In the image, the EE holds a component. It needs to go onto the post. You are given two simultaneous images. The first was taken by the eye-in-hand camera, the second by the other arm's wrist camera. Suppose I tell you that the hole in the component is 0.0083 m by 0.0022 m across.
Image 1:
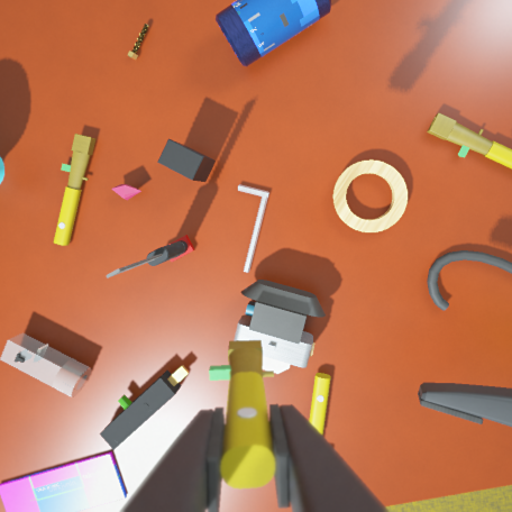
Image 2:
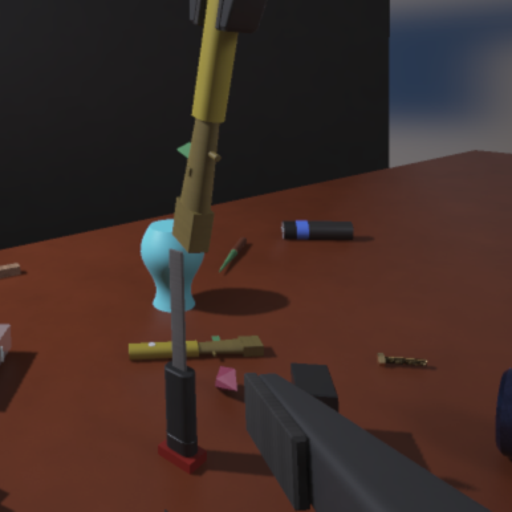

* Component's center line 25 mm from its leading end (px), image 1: (245, 369)

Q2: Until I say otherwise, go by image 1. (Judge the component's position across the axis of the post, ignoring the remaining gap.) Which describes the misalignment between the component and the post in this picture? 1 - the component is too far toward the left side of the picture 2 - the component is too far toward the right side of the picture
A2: 2

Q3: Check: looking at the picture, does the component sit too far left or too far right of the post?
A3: Too far right
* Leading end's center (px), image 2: (189, 243)

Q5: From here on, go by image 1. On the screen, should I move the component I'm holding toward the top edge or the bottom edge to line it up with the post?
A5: top

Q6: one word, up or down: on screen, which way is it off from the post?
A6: down
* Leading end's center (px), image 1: (245, 348)
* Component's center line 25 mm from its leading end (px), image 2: (201, 164)
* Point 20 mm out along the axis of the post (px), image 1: (89, 282)

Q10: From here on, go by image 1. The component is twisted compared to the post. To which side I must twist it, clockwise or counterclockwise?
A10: Counterclockwise

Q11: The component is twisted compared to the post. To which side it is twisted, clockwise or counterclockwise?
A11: Clockwise
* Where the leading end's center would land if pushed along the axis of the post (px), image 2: (192, 330)

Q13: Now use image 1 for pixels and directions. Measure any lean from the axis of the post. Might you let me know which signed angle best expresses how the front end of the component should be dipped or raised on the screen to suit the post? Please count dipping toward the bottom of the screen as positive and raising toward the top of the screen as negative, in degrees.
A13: -6°

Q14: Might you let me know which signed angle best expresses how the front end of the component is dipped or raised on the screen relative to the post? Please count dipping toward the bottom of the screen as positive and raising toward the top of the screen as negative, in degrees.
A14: +6°
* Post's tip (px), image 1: (112, 273)
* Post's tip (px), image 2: (176, 250)
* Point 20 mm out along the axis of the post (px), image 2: (174, 206)
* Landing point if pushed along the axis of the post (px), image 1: (255, 326)

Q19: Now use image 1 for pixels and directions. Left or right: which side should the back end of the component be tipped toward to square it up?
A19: Left

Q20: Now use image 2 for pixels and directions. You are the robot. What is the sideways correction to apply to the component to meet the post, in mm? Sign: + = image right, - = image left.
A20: -4.9 mm

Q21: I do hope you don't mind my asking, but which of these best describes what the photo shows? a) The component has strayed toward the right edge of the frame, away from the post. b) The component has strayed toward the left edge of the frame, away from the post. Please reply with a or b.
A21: a
